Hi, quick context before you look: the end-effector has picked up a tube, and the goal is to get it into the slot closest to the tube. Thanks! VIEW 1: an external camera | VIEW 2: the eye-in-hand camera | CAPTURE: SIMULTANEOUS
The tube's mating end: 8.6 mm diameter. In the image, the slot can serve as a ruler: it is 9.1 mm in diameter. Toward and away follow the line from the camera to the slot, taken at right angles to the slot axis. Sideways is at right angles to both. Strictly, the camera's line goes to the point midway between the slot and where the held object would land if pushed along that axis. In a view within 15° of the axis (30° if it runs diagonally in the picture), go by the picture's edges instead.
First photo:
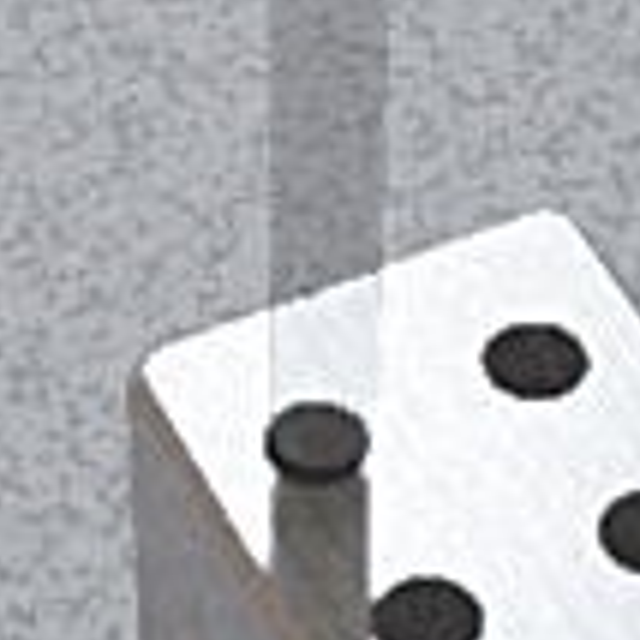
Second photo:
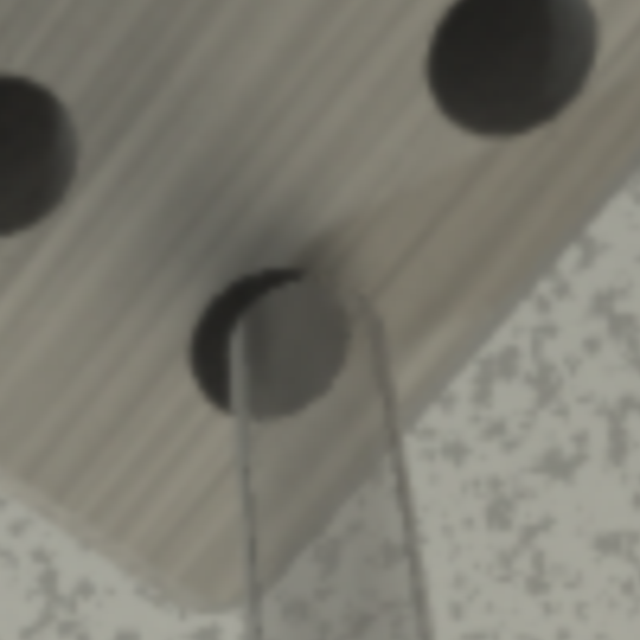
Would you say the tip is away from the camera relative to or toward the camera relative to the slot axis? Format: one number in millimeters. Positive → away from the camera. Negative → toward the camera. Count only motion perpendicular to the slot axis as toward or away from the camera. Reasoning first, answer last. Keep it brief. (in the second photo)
The second photo: tip at [306, 344], slot at [269, 345]
The first photo: tip at [322, 434], slot at [316, 442]
Let g be the gap along the axis, d the offset away from the second photo's camera, and s the offset to the right in the second photo
s ≈ 1.8 mm
In the second photo it looks 0.9 mm out along the axis: 0.42 g + 0.91 d - 0.01 s = 0.9
In the first photo it looks 0.7 mm out along the axis: 0.65 g - 0.03 d - 0.76 s = 0.7
Solving: g = 3.2 mm, d = -0.5 mm
=> -0.5

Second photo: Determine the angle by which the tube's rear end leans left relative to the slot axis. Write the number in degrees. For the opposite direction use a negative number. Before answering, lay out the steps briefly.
Tip at [306, 344]
20 mm back along its center line: [326, 522]
If it were straight, that would be at [386, 493]
The difference has a component of 66.0 px left
At about 20.91 px/mm, that's 66.0 / 20.91 = 3.2 mm
Its rear end leans asin(3.2 / 20) = 9° that way, so its tip points right
=> 9
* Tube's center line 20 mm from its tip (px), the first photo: [325, 224]
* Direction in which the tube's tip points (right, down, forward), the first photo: [0.03, 0.65, 0.76]
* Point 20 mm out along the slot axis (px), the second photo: [342, 491]
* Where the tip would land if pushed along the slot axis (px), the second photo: [295, 323]
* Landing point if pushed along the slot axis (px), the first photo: [322, 460]
